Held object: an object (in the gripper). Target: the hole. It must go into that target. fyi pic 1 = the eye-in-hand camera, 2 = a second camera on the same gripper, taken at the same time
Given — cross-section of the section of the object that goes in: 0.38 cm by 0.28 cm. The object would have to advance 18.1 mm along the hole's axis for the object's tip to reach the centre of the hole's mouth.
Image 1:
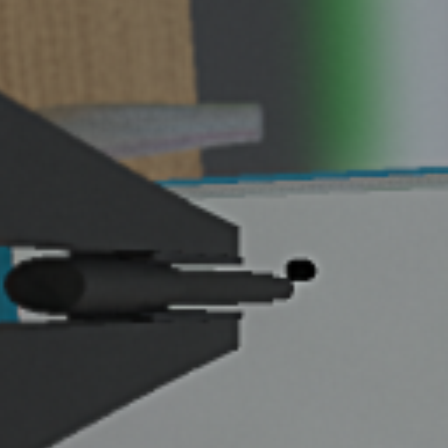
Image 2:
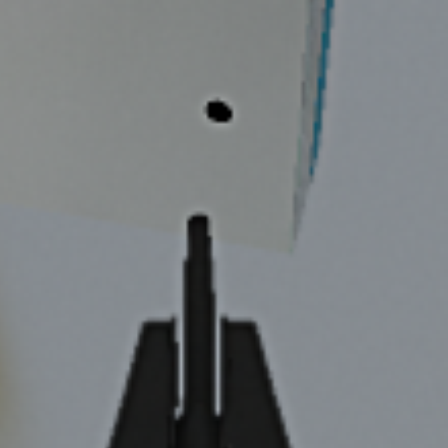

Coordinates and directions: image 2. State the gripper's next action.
Swing the object's rear end 10 degrees left and 17 degrees away from the camera, pivoting on its tip. Move the object 2 mm left. Then push it straight in.

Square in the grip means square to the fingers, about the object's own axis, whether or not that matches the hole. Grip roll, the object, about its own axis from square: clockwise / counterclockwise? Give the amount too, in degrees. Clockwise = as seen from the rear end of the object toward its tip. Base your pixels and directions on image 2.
Hard to tell from this view: probably between 24 degrees clockwise and 8 degrees counterclockwise. I'd look again from closer, or from another side.
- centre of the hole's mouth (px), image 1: (300, 270)
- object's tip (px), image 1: (280, 288)
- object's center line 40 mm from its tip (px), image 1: (102, 285)
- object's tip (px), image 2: (199, 224)
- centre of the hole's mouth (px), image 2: (218, 111)
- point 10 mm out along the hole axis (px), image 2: (201, 171)
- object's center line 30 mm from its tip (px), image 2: (199, 409)
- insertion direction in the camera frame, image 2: [0.25, -0.86, 0.45]
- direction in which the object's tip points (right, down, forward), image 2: [0.02, -0.74, 0.67]
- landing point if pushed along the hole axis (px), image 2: (231, 113)
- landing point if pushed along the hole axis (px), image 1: (298, 258)
